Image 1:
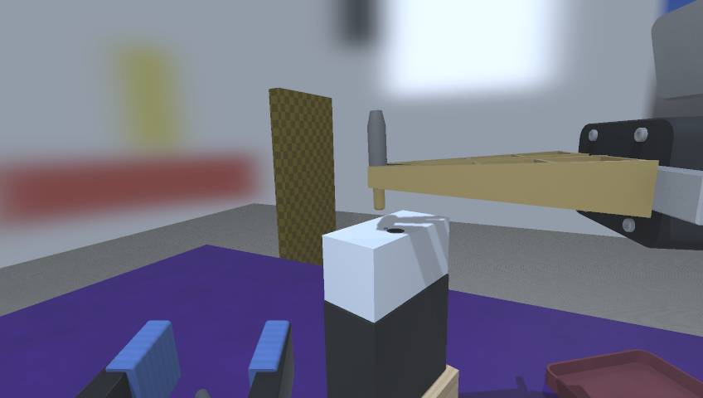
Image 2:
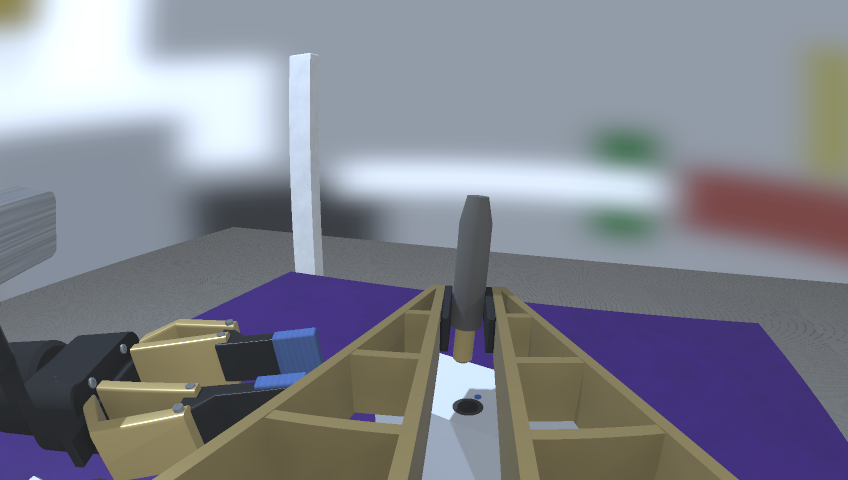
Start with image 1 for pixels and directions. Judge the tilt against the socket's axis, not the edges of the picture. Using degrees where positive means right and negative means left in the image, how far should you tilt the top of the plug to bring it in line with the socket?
2°

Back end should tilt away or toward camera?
toward

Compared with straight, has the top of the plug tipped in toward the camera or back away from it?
It has tipped 4 degrees back away from the camera.

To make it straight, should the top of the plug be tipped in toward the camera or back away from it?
It should be tipped 4 degrees in toward the camera.

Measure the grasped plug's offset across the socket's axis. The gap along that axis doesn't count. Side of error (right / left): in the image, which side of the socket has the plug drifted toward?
Left

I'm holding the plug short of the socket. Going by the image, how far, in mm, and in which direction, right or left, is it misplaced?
7.6 mm, left

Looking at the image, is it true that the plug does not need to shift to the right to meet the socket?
No

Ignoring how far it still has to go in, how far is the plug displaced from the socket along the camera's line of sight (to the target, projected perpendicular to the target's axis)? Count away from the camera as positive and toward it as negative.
-1.4 mm
